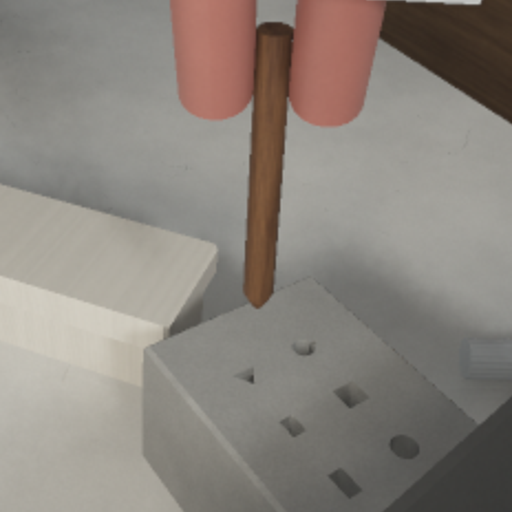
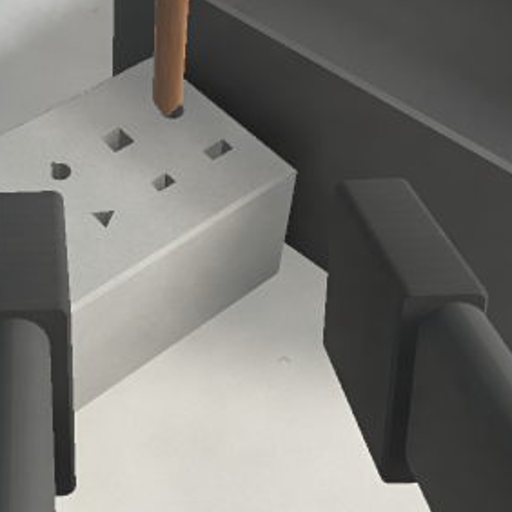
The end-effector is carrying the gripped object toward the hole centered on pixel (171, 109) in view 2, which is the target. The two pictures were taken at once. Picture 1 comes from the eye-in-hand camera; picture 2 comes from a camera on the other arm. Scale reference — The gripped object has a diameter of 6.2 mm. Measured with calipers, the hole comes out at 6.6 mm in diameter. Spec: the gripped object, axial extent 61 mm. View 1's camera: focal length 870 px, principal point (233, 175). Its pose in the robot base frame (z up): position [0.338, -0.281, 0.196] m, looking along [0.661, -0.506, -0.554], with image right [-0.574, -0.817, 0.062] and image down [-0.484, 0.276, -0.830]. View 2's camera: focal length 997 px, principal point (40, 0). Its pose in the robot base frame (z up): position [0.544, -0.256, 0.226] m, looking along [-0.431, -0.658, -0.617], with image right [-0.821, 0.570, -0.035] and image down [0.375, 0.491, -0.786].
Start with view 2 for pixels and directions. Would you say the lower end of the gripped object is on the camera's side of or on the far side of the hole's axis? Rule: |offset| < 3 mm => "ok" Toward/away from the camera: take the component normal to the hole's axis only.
Camera's side
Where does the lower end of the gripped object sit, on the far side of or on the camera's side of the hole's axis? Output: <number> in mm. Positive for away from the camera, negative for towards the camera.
-35.9
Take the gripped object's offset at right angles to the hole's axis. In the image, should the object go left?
No
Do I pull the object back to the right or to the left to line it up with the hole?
right
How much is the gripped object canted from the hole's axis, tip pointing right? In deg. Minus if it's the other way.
0
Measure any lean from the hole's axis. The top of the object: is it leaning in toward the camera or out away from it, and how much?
In toward the camera, 2 degrees
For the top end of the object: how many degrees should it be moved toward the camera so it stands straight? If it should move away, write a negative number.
-2°
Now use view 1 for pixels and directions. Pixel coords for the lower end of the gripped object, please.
(257, 304)
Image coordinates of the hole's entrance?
(404, 446)
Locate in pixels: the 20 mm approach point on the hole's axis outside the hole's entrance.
(420, 384)
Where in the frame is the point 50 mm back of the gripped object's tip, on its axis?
(271, 86)
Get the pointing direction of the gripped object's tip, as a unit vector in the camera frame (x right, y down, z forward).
[-0.03, 0.84, 0.54]
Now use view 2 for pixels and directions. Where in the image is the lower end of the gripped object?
(166, 110)
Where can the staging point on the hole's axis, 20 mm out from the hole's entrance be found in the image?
(175, 52)
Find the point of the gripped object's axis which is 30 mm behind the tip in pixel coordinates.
(171, 2)
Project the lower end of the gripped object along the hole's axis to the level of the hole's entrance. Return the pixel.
(160, 217)
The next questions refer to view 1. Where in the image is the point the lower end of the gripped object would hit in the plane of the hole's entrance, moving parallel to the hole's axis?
(245, 418)
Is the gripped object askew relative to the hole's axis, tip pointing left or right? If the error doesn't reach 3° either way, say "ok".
ok
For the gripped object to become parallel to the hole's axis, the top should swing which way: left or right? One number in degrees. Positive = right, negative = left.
2
